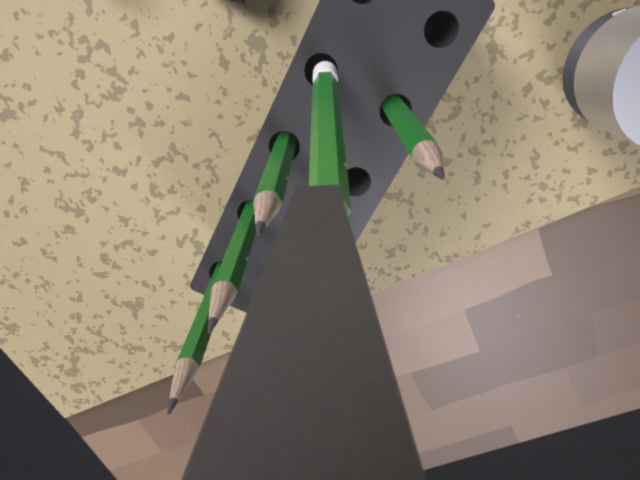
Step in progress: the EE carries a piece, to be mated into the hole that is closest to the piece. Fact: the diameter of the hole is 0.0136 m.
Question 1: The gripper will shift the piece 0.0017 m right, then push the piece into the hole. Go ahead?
No. That move goes the wrong way. Tilt the piece's tail end 9 deg up in the image, pivoting on its leading end. Move the piece 0.0017 m left. Then slide it straight in.
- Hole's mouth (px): (321,70)
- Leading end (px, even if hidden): (325,72)
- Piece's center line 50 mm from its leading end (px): (326,116)
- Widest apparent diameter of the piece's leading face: 19 px
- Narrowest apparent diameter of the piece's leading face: 19 px
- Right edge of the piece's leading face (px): (334,72)
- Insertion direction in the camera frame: [0.01, -0.42, 0.91]
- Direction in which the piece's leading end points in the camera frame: [0.00, -0.56, 0.83]
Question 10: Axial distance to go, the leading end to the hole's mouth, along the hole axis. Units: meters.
Unclear when looking along the axis: roughly 0.0000 to 0.0160 m. A look from the side would settle it.
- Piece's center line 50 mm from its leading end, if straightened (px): (325,91)
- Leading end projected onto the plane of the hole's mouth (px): (325,72)
